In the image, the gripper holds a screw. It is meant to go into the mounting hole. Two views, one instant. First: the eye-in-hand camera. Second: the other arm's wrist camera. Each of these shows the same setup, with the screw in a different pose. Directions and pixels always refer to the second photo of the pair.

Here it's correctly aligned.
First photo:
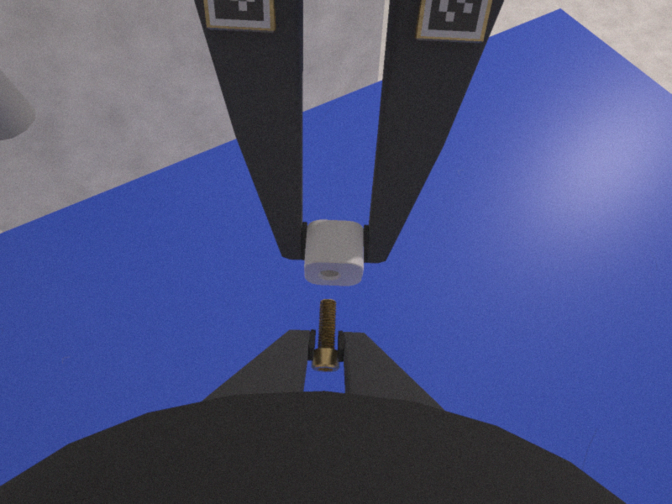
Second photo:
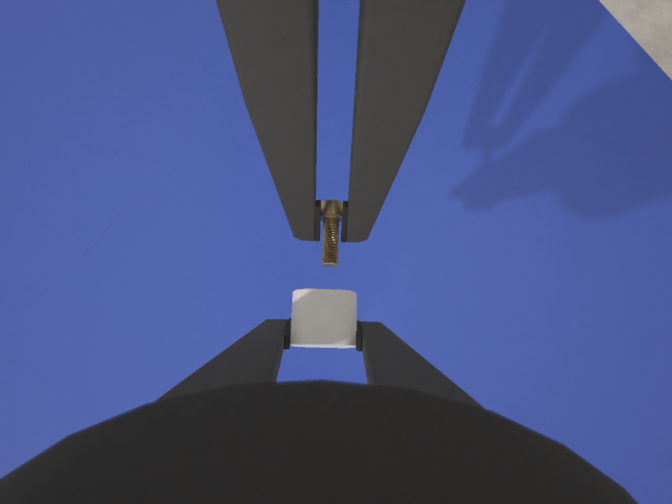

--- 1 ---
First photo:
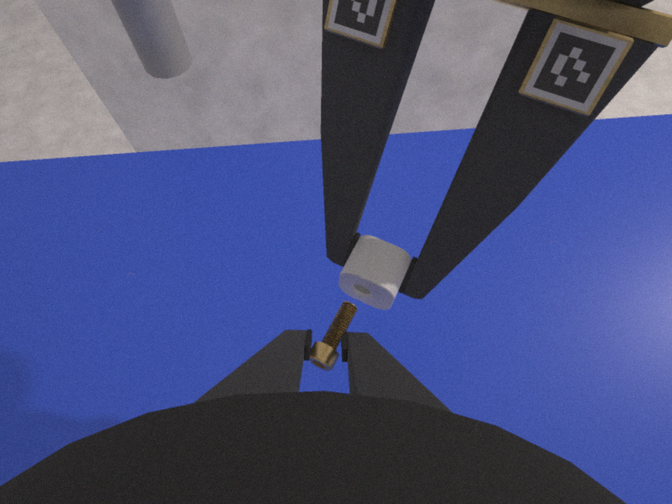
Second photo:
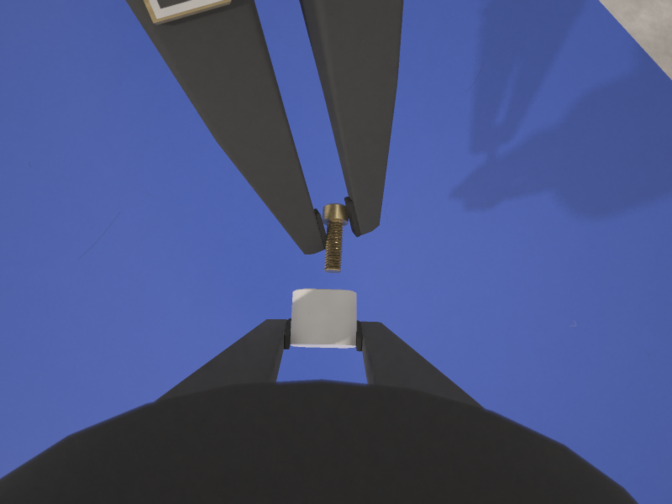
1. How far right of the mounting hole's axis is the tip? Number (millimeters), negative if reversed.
+1.0
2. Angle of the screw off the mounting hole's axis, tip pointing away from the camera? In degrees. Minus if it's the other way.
+2
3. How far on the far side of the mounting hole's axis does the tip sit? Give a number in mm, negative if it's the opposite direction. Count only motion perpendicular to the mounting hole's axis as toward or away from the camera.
-2.0
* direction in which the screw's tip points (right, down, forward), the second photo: [-0.05, 0.97, -0.25]

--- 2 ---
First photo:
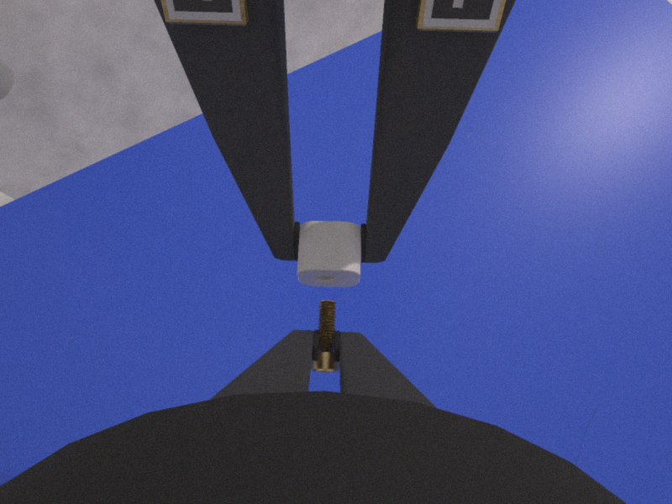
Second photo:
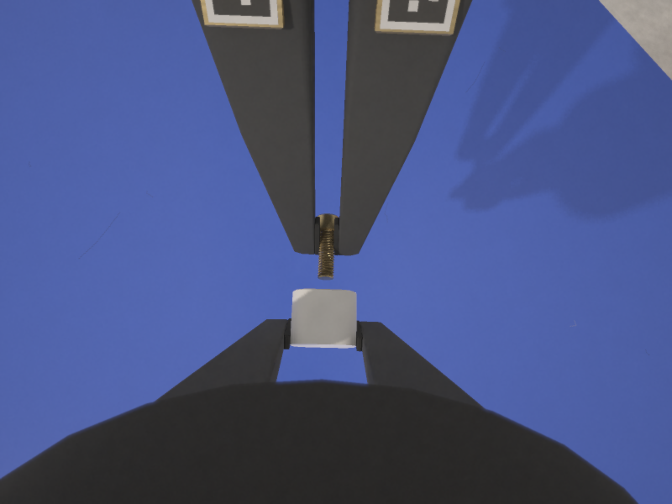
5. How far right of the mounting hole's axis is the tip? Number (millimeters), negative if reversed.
-1.3
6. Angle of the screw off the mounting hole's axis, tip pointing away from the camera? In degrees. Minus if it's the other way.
0
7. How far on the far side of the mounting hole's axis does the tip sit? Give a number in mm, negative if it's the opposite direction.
+4.5
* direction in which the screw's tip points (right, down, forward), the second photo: [-0.03, 0.96, -0.28]

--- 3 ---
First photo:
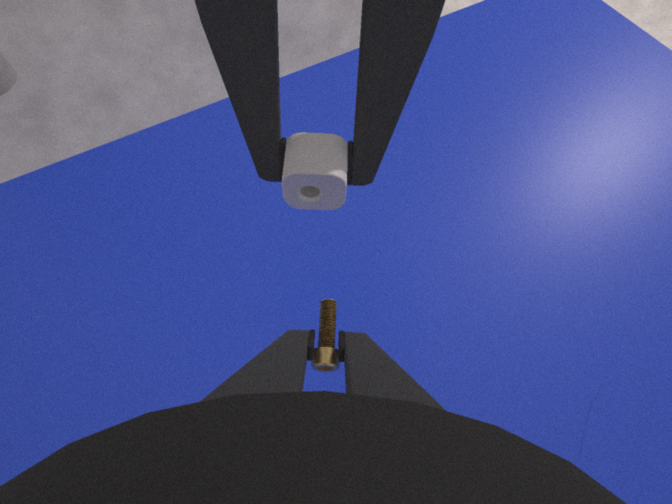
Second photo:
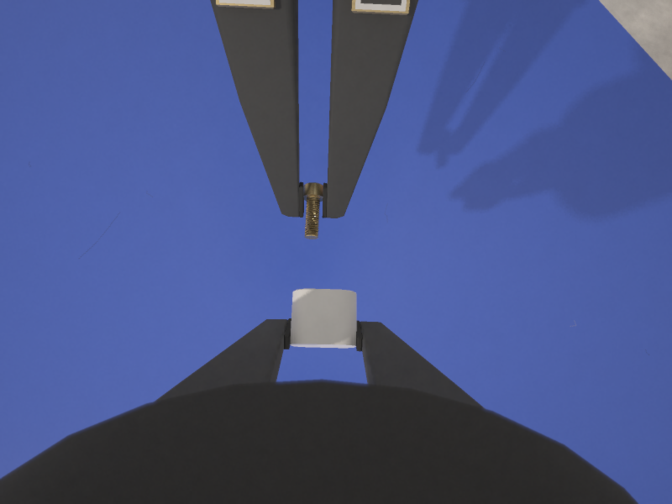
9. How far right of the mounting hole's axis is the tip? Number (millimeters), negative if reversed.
-7.4
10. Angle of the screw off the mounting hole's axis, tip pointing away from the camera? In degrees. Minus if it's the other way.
+2
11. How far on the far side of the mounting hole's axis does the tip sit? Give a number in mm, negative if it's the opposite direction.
+24.3
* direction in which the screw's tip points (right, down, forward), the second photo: [-0.03, 0.97, -0.25]

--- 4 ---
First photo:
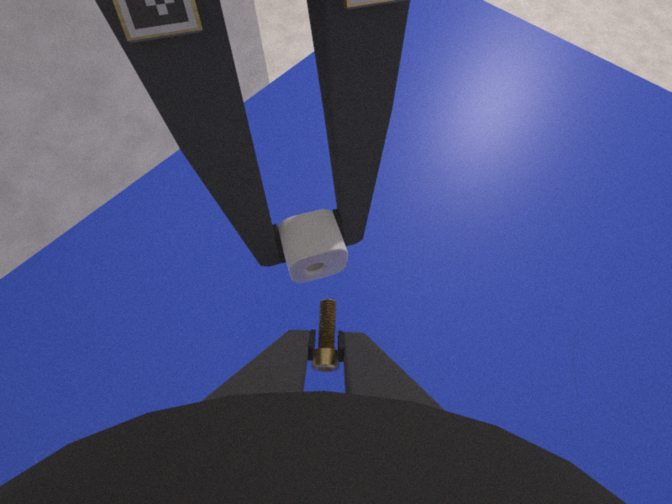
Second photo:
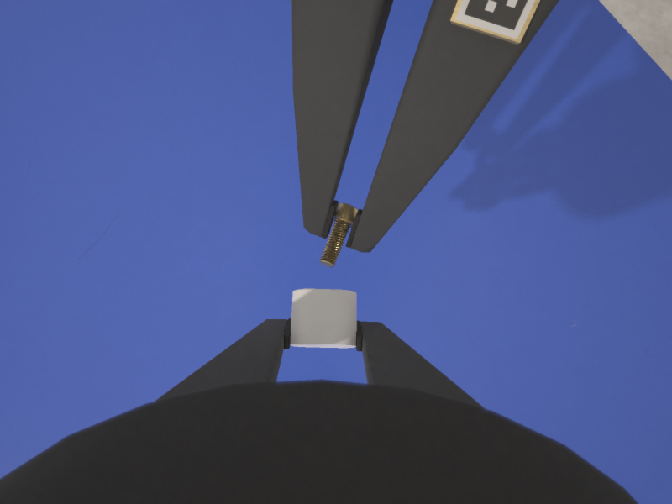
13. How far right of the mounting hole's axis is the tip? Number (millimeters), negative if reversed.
-1.2
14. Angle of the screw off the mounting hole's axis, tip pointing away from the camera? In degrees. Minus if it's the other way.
-1
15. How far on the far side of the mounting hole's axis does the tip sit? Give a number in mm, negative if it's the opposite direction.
+4.0
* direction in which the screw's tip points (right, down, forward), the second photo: [-0.35, 0.89, -0.28]

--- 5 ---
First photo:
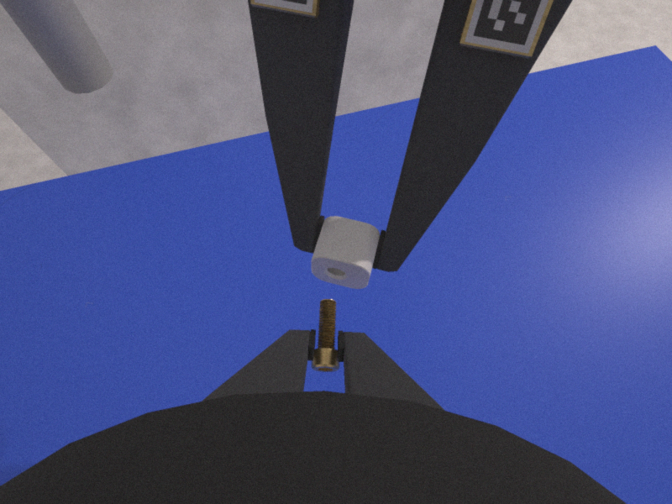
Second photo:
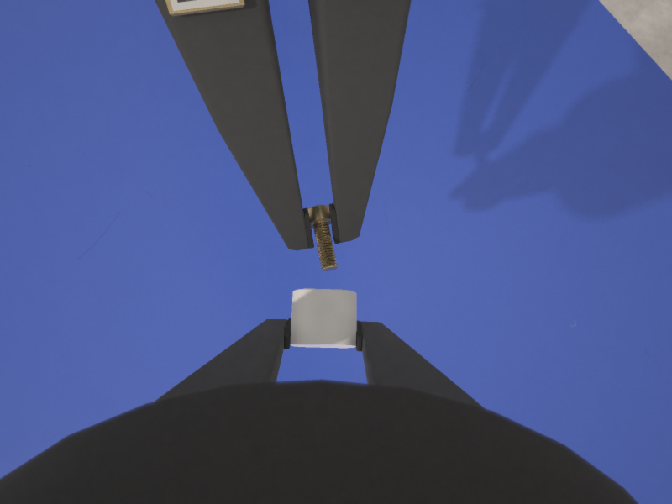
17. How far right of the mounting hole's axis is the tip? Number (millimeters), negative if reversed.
0.0
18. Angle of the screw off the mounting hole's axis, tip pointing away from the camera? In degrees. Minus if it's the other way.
0
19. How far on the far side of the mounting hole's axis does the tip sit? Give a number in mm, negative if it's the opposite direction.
+3.0
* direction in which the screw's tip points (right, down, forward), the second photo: [0.20, 0.94, -0.27]
